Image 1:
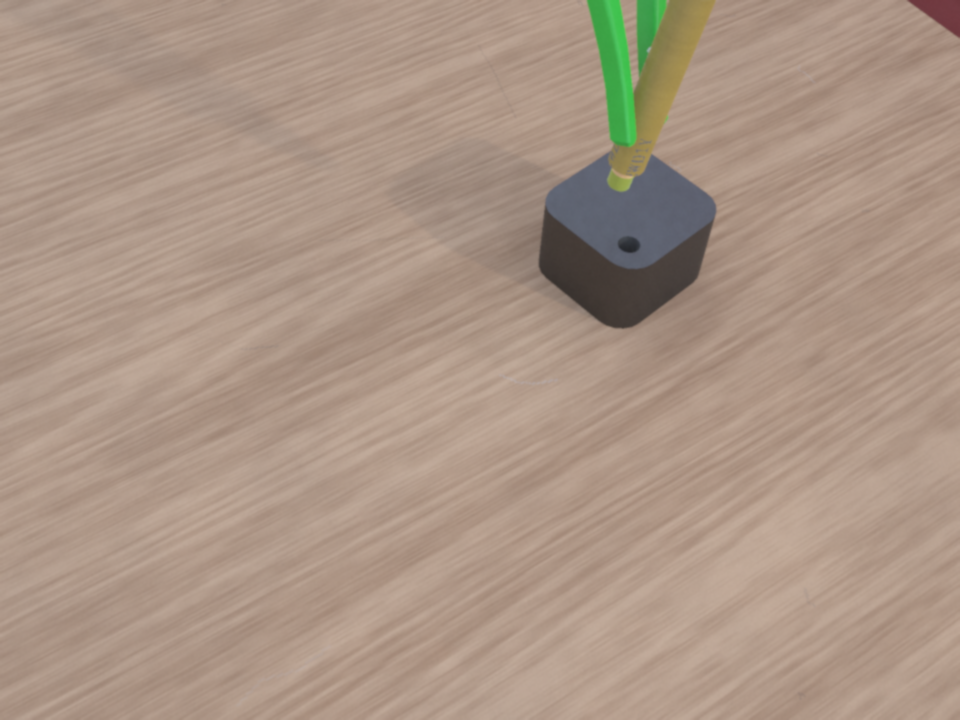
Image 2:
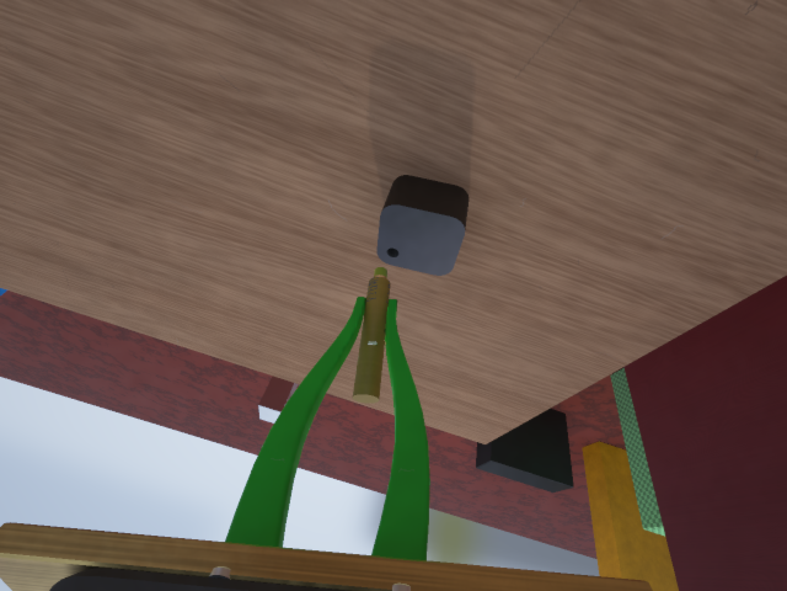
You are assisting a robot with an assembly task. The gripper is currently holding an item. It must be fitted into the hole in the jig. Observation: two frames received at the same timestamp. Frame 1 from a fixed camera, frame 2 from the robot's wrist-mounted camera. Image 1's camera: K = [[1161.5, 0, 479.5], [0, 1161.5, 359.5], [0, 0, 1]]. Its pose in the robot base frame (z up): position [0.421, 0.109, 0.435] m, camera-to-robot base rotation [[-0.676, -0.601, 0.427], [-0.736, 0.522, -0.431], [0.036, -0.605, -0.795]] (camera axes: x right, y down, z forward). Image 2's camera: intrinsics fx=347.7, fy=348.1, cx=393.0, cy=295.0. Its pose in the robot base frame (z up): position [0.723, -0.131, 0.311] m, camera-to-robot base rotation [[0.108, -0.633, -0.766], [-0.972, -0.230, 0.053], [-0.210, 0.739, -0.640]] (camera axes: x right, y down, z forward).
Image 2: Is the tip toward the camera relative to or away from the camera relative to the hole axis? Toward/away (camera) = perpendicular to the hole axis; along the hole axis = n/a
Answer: Toward
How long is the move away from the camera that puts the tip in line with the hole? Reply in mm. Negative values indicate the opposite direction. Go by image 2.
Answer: 7
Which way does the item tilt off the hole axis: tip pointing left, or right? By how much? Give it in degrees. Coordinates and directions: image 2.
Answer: Left, 9°
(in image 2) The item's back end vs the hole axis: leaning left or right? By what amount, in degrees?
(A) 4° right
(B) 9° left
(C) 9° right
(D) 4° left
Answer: C
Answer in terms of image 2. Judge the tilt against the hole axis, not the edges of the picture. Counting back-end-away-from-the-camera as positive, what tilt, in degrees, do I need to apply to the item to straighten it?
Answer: -4 degrees
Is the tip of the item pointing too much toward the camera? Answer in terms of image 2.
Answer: Yes
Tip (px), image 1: (618, 183)
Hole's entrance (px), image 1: (629, 244)
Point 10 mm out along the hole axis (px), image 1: (633, 223)
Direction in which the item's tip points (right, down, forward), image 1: [-0.21, 0.62, 0.76]
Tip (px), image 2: (381, 271)
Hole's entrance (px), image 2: (392, 252)
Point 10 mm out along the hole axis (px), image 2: (389, 263)
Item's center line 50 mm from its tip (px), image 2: (371, 352)
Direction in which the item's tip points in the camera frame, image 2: [0.07, -0.82, 0.57]
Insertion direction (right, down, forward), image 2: [0.21, -0.74, 0.64]
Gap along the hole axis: 24 mm
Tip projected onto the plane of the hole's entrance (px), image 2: (390, 243)
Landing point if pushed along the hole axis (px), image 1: (608, 235)
